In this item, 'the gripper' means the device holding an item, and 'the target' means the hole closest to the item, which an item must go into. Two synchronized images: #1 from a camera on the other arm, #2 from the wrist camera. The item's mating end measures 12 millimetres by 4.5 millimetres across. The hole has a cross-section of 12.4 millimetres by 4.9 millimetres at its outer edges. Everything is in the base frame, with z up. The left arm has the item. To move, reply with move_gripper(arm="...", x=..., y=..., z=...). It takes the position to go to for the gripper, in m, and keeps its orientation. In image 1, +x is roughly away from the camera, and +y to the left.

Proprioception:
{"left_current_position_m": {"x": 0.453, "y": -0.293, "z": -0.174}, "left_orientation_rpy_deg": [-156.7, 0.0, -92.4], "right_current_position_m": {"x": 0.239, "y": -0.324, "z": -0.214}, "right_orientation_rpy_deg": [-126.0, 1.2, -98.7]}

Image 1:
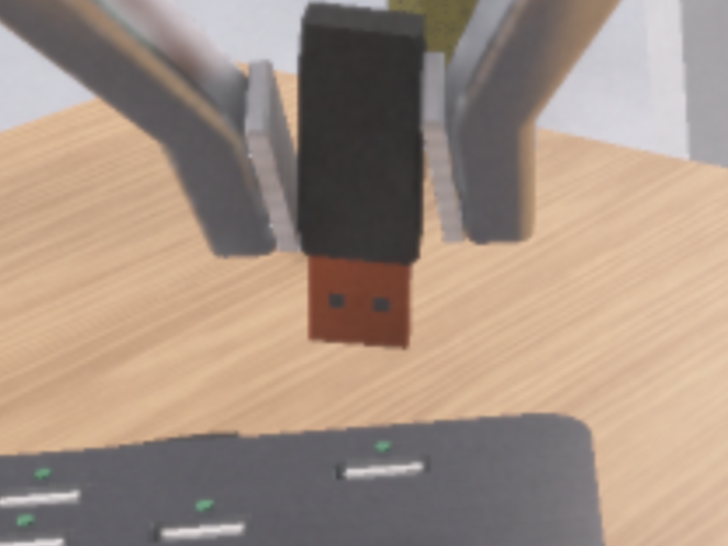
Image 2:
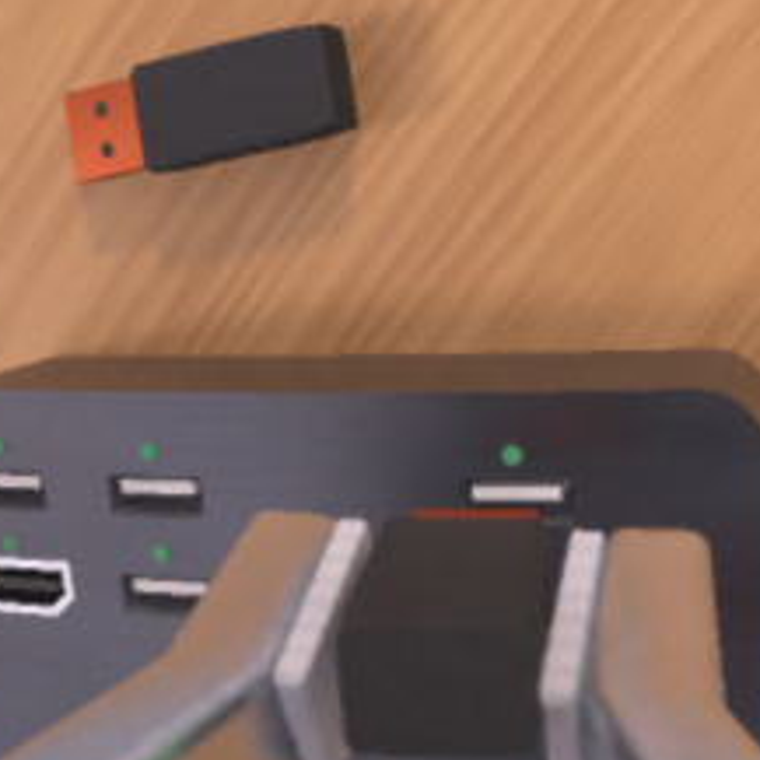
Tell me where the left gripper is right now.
{"x": 0.453, "y": -0.293, "z": -0.174}
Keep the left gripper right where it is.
move_gripper(arm="left", x=0.453, y=-0.293, z=-0.174)
